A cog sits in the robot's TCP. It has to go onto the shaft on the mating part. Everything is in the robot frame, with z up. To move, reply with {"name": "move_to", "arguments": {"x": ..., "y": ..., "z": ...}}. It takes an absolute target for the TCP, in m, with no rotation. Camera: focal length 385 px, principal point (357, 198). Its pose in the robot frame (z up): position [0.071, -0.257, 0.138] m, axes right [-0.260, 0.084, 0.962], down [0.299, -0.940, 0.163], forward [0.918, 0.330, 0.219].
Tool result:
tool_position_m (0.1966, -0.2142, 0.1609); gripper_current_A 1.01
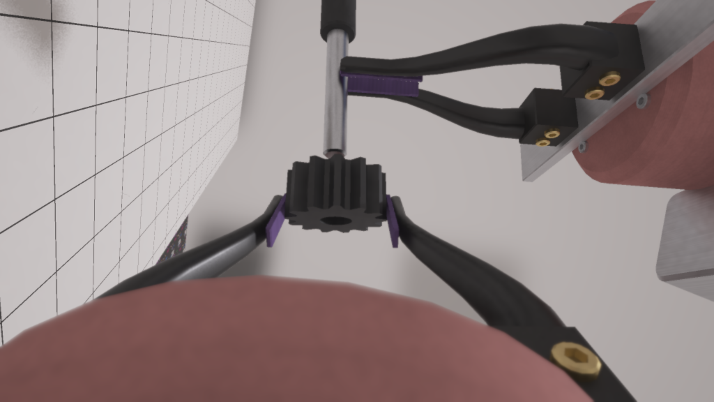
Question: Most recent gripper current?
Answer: 1.01 A
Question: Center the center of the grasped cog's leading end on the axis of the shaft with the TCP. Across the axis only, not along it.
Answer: {"name": "move_to", "arguments": {"x": 0.1971, "y": -0.2143, "z": 0.1601}}
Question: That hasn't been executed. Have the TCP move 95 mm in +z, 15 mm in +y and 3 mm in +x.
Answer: {"name": "move_to", "arguments": {"x": 0.1996, "y": -0.1992, "z": 0.2559}}
